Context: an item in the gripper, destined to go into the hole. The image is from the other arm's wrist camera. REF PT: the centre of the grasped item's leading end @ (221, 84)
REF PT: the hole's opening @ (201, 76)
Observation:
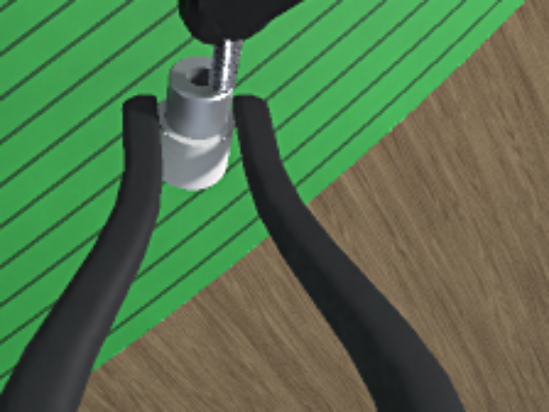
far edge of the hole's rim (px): (203, 67)
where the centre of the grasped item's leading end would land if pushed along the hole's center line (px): (220, 92)
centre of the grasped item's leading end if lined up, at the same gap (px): (202, 68)
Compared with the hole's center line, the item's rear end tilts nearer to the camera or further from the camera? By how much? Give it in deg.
0 degrees
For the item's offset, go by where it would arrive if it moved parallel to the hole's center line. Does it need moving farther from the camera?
Yes.
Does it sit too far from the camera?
No.
